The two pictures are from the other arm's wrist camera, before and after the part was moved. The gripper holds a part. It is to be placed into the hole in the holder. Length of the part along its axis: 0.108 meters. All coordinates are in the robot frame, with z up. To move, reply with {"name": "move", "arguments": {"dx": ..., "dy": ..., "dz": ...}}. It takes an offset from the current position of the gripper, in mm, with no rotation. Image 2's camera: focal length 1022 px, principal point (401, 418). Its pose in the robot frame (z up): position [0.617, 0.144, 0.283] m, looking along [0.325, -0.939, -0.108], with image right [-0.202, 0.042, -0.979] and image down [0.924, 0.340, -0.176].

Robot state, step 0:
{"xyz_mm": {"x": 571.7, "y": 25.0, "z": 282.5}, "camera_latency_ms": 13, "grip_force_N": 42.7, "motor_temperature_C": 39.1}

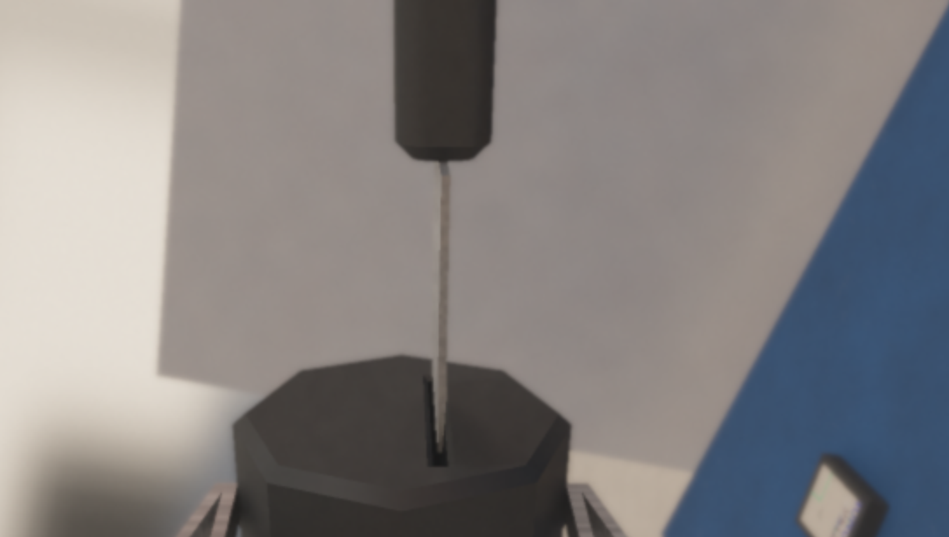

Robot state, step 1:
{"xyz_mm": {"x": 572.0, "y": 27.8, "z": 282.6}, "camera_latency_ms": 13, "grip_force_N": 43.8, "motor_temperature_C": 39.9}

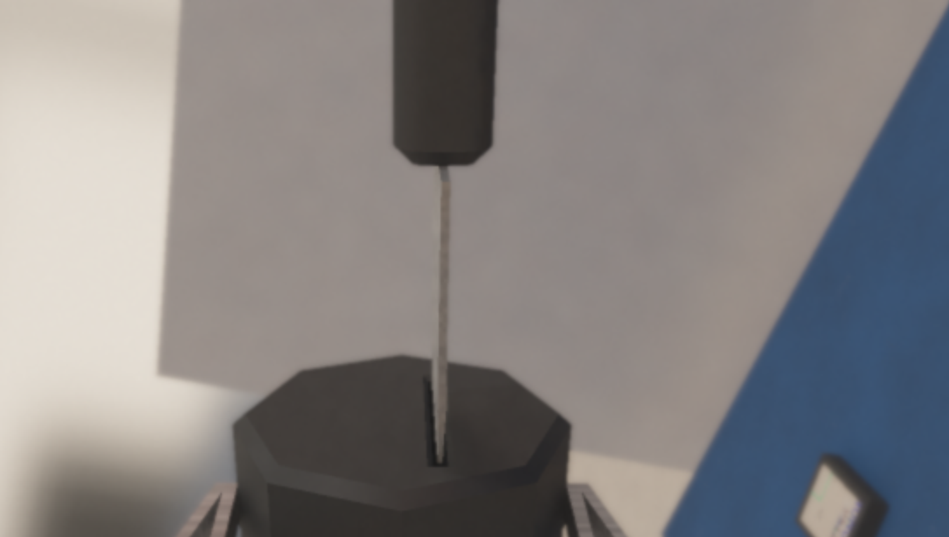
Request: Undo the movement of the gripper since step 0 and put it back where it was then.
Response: {"name": "move", "arguments": {"dx": -0.3, "dy": -2.8, "dz": -0.1}}
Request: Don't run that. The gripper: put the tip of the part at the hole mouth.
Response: {"name": "move", "arguments": {"dx": 0.8, "dy": -5.0, "dz": -0.6}}
